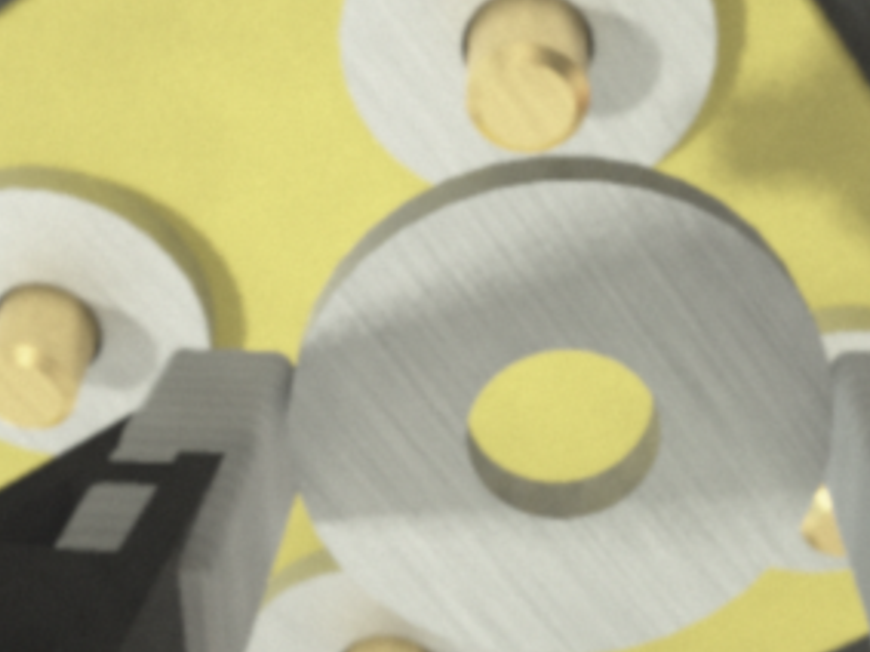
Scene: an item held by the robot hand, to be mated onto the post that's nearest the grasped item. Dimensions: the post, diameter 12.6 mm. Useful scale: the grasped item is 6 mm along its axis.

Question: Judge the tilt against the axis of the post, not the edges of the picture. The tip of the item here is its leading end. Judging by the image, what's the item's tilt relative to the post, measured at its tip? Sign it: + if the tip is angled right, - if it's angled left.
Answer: -3°
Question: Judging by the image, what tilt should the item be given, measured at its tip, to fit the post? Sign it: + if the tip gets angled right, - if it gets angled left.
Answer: 3°
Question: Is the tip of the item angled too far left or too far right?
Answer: Too far left
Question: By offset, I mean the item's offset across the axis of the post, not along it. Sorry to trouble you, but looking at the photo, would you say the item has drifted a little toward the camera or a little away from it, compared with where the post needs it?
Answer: toward
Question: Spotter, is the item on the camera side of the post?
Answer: Yes
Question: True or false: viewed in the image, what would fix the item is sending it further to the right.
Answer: False
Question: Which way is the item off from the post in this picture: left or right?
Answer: right
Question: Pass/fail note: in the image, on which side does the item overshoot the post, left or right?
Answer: Right
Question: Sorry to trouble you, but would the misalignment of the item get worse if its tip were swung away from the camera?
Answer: Yes
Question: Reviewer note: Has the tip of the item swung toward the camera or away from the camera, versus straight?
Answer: The tip has swung 11° away from the camera.
